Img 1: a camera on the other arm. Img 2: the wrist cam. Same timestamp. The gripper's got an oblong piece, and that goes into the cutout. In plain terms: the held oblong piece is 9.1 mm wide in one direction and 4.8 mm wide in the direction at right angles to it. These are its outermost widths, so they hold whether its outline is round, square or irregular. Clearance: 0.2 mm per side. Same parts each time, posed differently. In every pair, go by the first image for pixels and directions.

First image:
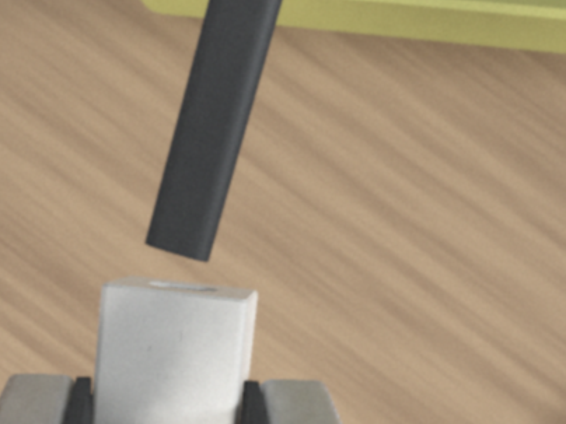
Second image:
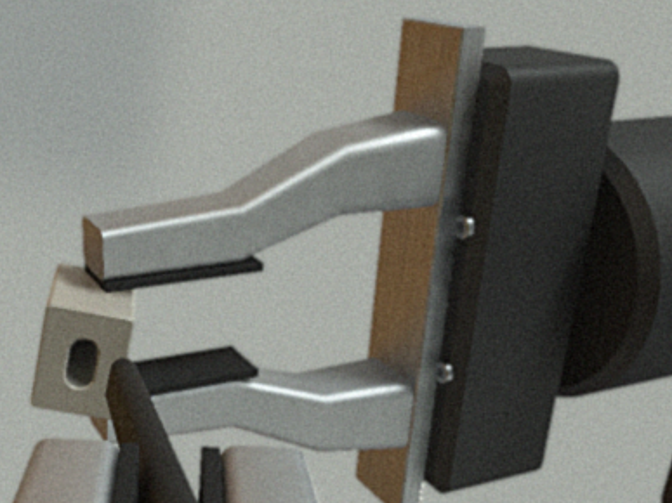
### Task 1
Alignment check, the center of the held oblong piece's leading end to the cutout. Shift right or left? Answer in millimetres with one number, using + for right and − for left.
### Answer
1.4
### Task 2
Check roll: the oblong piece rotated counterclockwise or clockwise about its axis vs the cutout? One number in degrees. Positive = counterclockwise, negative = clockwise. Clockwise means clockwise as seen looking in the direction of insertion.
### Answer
-0.9
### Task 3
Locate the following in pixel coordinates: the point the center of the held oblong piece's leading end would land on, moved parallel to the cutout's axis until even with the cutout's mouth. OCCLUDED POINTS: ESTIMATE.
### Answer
x=172, y=291

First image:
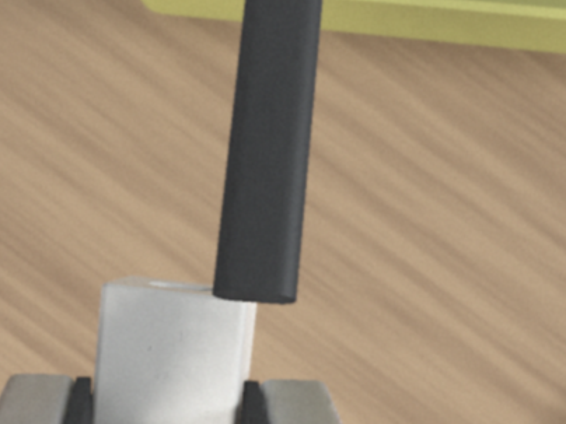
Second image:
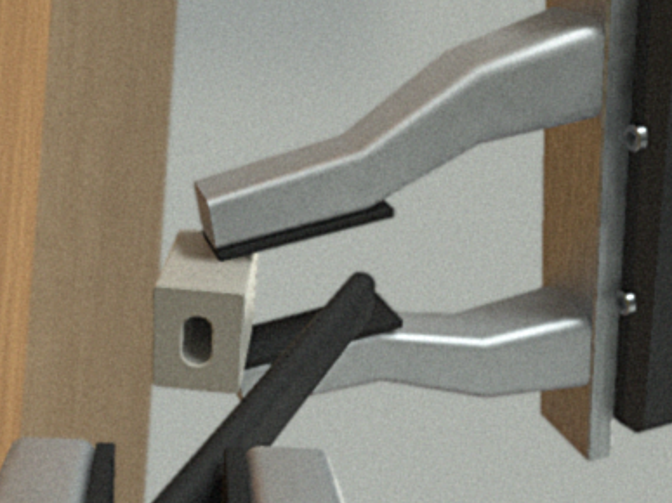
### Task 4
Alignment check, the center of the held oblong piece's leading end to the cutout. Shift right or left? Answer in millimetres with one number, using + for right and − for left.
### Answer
-8.7
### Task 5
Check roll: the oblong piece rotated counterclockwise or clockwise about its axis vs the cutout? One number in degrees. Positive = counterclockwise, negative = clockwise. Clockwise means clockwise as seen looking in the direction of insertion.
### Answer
-0.7
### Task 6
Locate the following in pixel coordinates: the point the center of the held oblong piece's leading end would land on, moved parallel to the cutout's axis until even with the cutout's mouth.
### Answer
x=251, y=320
